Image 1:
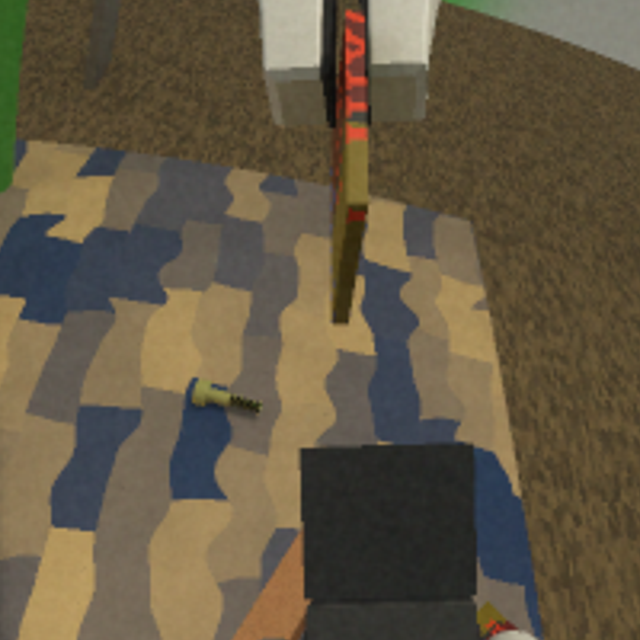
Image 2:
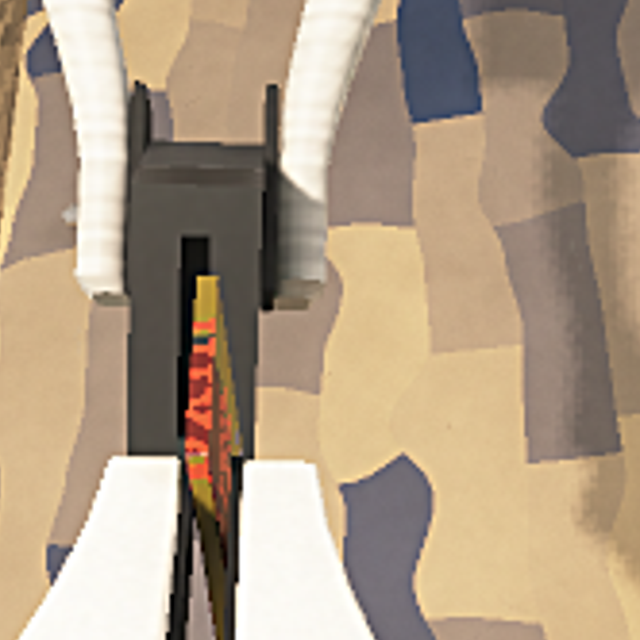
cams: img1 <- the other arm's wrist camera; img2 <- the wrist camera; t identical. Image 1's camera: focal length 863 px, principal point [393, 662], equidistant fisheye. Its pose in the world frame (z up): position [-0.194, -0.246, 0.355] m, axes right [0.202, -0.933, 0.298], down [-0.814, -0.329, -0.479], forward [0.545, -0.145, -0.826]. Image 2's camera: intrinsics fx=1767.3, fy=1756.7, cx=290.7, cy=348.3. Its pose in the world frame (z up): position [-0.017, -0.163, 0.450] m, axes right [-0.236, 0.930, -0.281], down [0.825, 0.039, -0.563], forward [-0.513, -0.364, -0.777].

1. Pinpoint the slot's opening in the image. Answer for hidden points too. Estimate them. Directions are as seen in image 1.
[388, 457]

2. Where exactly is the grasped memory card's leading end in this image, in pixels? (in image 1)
[348, 270]

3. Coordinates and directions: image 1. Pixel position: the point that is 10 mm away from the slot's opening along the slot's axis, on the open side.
[385, 368]

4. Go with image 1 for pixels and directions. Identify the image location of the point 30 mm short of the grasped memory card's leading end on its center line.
[346, 88]

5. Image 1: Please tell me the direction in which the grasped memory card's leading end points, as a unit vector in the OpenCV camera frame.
[0.03, 0.99, -0.14]

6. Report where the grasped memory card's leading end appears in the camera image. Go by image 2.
[221, 369]

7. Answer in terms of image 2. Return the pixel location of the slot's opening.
[193, 338]

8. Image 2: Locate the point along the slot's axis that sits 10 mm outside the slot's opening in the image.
[189, 359]

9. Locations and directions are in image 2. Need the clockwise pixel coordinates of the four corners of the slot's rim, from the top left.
[180, 234], [210, 235], [205, 439], [176, 438]

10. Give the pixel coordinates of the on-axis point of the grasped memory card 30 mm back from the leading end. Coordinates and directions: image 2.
[213, 543]

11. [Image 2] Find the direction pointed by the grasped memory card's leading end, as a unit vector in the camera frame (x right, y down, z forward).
[-0.01, -0.54, 0.84]

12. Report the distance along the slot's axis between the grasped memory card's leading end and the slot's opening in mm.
21.1 mm

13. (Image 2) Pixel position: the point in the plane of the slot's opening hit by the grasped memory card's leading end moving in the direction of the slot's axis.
[225, 324]

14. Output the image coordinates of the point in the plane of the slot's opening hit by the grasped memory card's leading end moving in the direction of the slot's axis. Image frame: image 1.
[352, 457]

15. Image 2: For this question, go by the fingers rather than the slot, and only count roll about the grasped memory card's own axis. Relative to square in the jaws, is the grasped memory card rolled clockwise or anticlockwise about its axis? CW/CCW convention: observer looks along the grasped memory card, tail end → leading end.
Anticlockwise

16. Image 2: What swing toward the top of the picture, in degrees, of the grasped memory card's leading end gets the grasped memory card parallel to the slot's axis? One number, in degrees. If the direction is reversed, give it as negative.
-18.5

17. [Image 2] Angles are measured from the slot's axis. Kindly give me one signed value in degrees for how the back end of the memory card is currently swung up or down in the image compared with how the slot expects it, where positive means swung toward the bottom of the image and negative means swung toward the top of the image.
+18.5°

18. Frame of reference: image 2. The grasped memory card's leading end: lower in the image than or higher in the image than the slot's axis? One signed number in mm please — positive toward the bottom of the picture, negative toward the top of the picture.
-1.8

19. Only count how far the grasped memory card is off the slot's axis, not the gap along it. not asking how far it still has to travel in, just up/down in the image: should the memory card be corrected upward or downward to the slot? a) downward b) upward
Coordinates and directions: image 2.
a

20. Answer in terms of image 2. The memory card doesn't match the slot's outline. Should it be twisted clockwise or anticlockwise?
clockwise

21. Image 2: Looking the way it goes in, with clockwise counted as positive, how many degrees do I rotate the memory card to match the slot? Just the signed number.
+8.1
